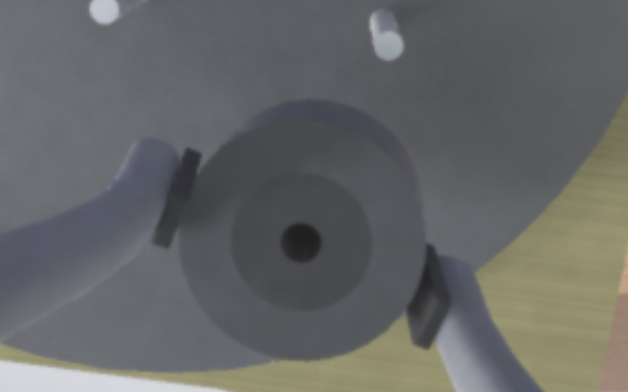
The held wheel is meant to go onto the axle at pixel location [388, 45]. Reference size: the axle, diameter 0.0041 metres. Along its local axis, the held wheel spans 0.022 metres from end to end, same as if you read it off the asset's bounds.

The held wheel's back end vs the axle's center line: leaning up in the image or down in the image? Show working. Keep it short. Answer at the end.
Leading end at [313, 205]
20 mm back along its center line: [302, 239]
If it were straight, that would be at [308, 249]
The difference has a component of 9.7 px up in the image
At about 7.31 px/mm, that's 9.7 / 7.31 = 1.3 mm
Its back end leans asin(1.3 / 20) = 4° that way, so its leading end points down in the image
=> Up
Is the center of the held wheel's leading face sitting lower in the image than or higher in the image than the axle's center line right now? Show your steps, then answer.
Leading end at [313, 205], axle at [388, 45]
Gap along the axis ≈ 1.3 mm
Pushed straight on, it lands at [313, 203]
Its miss has a component of 157.9 px down in the image
Scale that way ≈ 6.7 px/mm
Offset = 157.9 / 6.7 = 23.6 mm
=> Lower
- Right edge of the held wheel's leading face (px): [422, 208]
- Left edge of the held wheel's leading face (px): [206, 203]
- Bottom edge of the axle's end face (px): [388, 60]
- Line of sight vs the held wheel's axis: 13 degrees
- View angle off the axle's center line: 9 degrees
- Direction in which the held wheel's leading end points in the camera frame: [0.08, -0.18, 0.98]
